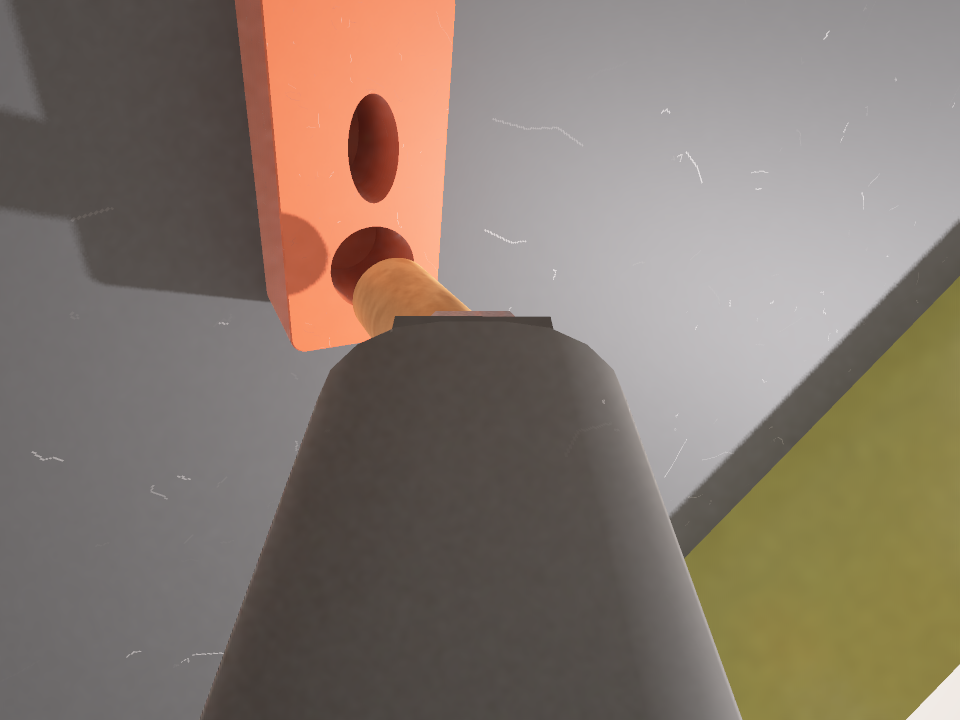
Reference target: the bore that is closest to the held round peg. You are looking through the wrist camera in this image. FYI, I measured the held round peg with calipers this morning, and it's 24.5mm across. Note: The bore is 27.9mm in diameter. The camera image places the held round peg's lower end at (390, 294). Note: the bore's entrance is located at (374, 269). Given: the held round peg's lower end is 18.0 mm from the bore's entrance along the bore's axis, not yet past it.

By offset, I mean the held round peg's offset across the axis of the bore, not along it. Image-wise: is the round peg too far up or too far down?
Too far down
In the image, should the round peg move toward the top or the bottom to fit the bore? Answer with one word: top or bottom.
top
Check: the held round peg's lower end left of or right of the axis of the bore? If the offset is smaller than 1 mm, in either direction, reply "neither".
Left
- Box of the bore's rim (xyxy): [330, 226, 413, 308]
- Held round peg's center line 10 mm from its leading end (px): (403, 308)
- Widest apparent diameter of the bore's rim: 86 px
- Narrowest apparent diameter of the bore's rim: 78 px
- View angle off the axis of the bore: 29 deg
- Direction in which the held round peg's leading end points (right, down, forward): [-0.50, -0.48, 0.72]
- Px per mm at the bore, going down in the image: 2.9
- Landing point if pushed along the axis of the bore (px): (370, 272)
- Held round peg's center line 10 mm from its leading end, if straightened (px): (403, 308)
